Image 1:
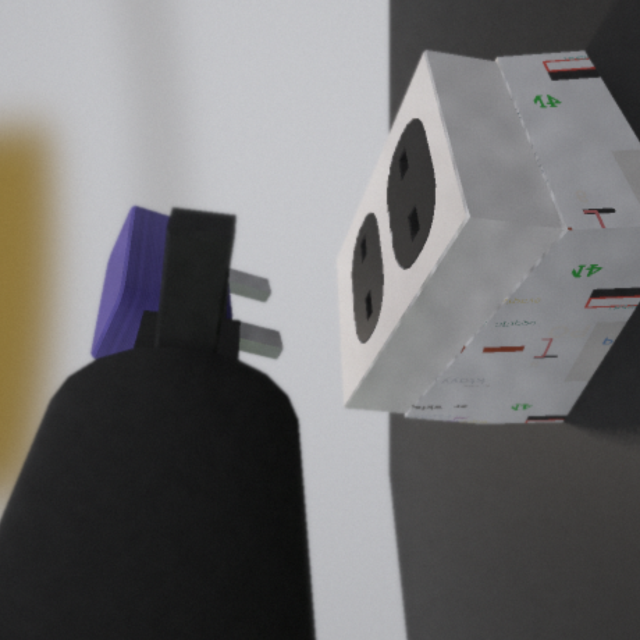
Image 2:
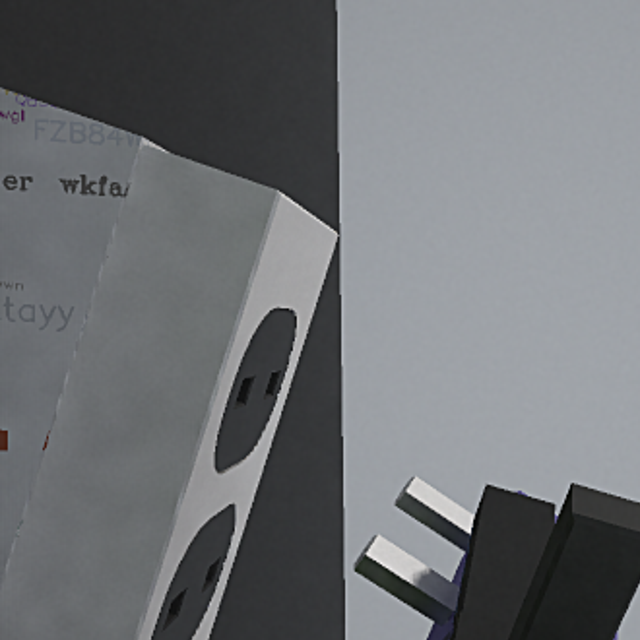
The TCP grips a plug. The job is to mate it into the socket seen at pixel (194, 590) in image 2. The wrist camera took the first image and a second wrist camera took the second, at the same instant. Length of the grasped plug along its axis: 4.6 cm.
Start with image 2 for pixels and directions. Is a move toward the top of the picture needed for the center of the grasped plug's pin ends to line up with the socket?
No
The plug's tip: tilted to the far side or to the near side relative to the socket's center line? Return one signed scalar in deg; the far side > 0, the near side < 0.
-5
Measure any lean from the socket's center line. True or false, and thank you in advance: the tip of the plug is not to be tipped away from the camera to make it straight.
False
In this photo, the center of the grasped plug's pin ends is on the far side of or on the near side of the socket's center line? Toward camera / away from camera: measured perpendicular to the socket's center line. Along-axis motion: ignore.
Near side
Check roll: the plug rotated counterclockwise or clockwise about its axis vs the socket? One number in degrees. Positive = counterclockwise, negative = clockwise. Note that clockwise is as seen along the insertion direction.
21
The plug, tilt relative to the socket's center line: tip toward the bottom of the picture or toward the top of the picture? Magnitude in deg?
Up, 17°
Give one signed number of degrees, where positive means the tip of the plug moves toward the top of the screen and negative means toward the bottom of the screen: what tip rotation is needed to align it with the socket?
-17
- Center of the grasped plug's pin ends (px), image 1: [273, 316]
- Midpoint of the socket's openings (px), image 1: [408, 191]
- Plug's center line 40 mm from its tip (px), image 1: [135, 280]
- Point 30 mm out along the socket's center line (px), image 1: [303, 177]
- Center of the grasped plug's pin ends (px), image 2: [384, 517]
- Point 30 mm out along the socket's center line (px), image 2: [340, 626]
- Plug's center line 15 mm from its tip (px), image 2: [453, 562]
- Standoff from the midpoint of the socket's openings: 32.5 mm
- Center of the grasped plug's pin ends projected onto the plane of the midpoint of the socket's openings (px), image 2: [199, 466]
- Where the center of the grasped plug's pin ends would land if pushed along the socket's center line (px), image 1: [384, 328]
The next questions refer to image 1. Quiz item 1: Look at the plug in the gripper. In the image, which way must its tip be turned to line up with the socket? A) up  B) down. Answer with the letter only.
A
